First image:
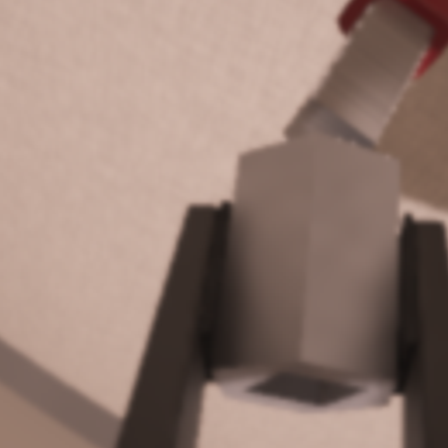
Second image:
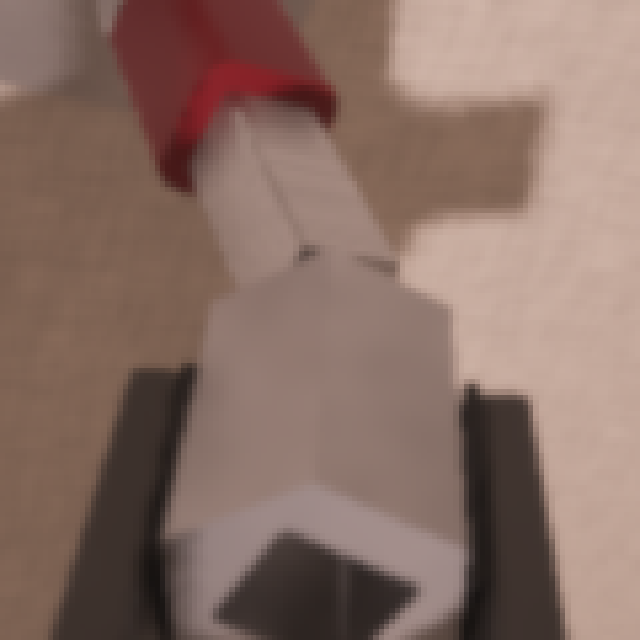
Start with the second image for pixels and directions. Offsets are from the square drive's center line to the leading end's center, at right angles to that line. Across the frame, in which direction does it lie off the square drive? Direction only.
left
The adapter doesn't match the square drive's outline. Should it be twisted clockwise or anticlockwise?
anticlockwise
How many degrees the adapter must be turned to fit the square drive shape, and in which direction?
4.3° counterclockwise
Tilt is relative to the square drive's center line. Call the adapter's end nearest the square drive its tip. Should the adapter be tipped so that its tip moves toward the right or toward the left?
Its tip should move toward the left.
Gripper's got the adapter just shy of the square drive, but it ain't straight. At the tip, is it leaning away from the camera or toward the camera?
Away
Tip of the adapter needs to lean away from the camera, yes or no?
No
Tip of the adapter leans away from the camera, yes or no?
Yes
